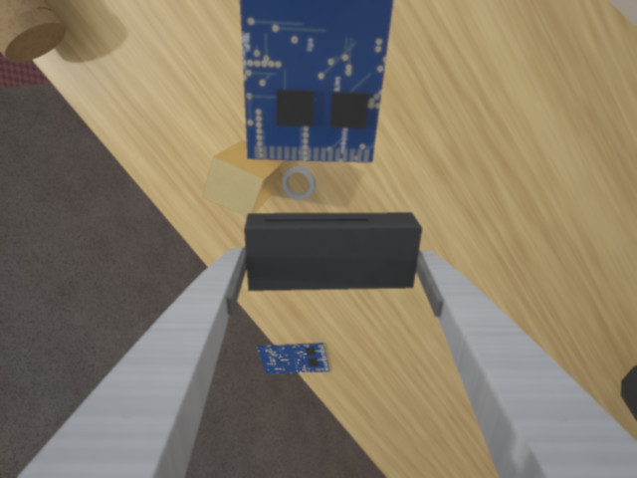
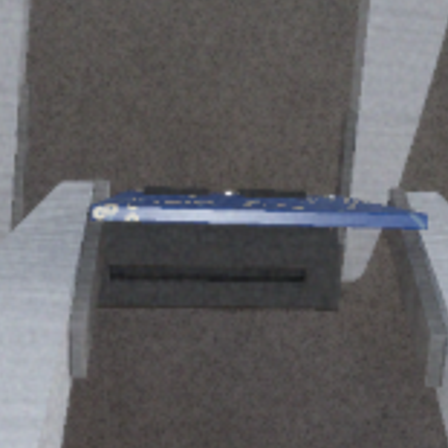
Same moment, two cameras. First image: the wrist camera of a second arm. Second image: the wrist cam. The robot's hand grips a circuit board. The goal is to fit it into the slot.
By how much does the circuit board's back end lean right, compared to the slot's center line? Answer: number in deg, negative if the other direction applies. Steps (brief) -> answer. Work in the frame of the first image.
Leading end at x=310, y=160
30 mm back along its center line: x=315, y=42
If it were straight, that would be at x=312, y=40
The difference has a component of 3.4 px right
At about 4.14 px/mm, that's 3.4 / 4.14 = 0.8 mm
Its back end leans asin(0.8 / 30) = 2° that way, so its leading end points left
Final answer: 2

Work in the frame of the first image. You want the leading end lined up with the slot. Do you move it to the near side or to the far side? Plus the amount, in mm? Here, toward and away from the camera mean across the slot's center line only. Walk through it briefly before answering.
Leading end at x=310, y=160, slot at x=317, y=219
Gap along the axis ≈ 25.8 mm
Pushed straight in, it lands at x=309, y=242
Its miss has a component of 23.7 px to the near side
Scale that way ≈ 1.33 px/mm
Offset = 23.7 / 1.33 = 17.8 mm
Final answer: 17.8 mm to the far side

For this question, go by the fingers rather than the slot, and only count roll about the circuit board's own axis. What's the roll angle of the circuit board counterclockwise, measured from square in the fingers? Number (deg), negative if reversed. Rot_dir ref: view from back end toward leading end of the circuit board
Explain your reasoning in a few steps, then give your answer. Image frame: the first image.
Across its leading end, its midline runs from x=247, y=158 to x=372, y=162
Square in the fingers, that would run from x=247, y=158 to x=372, y=162
So it's rolled about 0°
Final answer: 0

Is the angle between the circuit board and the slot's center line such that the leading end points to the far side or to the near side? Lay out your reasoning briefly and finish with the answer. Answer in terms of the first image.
If it were straight, the circuit board would be seen about 74° from end-on
It's seen about 67° from end-on
Its back end leans 74 - 67 = 7° to the near side, so its leading end points to the far side
Final answer: Far side
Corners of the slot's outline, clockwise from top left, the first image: x=265, y=217, x=367, y=217, x=369, y=220, x=264, y=220
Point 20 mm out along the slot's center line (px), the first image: x=318, y=162
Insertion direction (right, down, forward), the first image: [-0.02, 0.89, 0.46]
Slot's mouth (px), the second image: x=207, y=275
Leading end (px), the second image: x=236, y=198
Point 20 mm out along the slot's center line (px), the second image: x=211, y=299
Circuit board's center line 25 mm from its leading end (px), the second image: x=242, y=203
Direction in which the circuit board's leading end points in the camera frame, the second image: [-0.01, 0.02, 1.00]
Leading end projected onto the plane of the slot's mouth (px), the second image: x=228, y=178
